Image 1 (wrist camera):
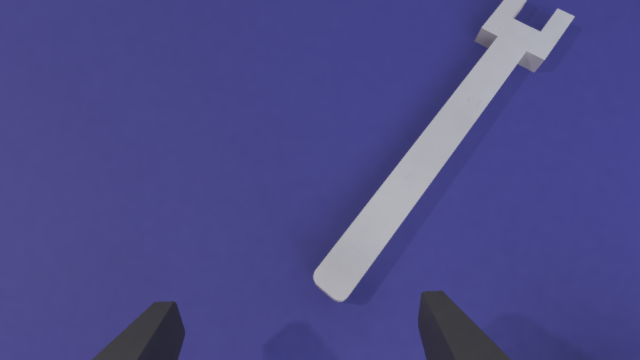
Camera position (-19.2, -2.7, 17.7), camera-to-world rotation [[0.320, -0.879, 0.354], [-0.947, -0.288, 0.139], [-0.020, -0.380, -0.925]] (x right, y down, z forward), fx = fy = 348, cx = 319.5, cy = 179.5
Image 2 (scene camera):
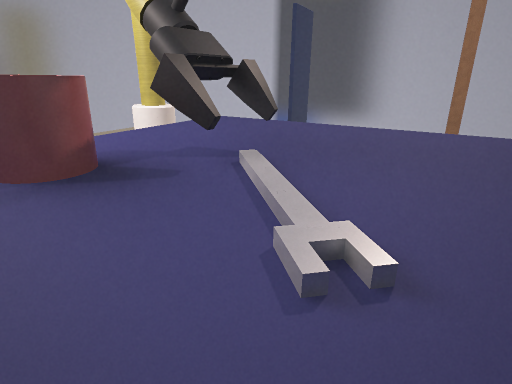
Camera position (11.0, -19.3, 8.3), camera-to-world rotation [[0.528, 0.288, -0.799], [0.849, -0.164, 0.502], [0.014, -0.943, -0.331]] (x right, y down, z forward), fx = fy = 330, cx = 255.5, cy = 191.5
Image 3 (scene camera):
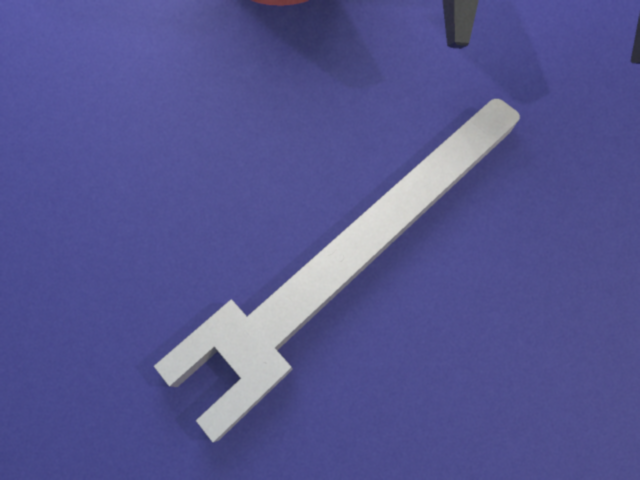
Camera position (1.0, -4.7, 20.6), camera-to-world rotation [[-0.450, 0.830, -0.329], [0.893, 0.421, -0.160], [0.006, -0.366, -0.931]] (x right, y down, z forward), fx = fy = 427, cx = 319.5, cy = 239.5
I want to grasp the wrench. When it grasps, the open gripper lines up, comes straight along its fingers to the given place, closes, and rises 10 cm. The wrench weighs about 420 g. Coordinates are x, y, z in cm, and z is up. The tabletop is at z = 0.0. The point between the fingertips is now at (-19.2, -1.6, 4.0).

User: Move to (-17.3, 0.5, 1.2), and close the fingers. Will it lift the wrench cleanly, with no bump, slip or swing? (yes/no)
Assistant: no

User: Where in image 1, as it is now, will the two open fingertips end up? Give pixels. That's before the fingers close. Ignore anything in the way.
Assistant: (183, 260) and (369, 253)
